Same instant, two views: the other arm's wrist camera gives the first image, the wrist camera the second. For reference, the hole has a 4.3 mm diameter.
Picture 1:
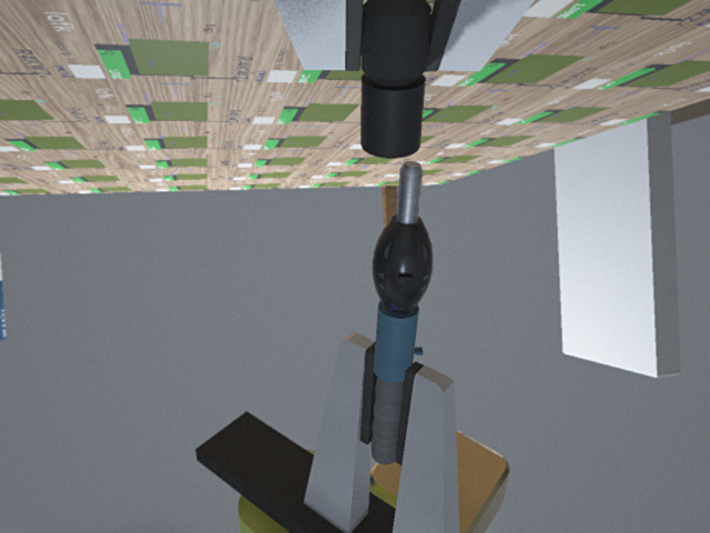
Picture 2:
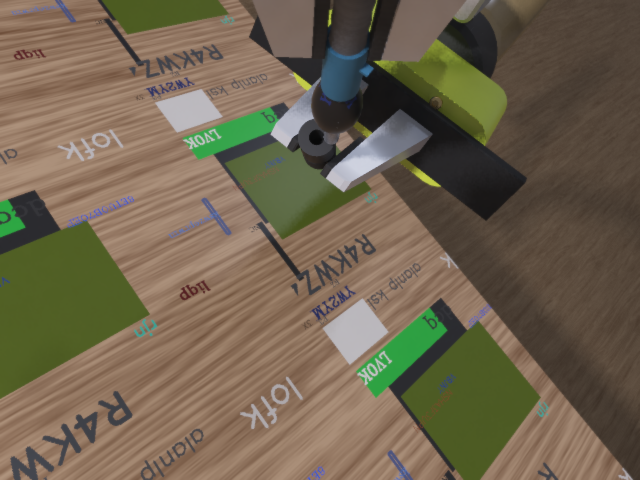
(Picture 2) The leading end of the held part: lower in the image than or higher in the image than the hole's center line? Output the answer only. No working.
Lower
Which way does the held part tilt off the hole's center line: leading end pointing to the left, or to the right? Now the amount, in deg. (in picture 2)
Left, 5 degrees
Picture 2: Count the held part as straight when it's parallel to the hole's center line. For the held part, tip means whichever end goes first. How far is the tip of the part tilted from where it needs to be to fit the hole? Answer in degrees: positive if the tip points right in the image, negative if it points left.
-5°
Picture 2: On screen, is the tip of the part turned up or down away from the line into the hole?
down
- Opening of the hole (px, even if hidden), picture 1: [390, 144]
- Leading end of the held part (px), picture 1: [412, 163]
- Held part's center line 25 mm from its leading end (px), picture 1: [400, 286]
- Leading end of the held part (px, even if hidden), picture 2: [331, 138]
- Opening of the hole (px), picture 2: [316, 137]
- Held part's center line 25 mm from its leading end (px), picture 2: [338, 94]
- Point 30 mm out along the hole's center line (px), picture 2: [310, 105]
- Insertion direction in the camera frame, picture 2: [0.06, 0.02, 1.00]
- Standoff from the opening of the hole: 3 mm
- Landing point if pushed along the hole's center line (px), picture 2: [331, 141]
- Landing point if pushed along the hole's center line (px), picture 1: [413, 148]
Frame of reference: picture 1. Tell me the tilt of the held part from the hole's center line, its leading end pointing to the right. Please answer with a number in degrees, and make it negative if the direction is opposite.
1
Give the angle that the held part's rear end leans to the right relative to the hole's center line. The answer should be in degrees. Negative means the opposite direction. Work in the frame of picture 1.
-1
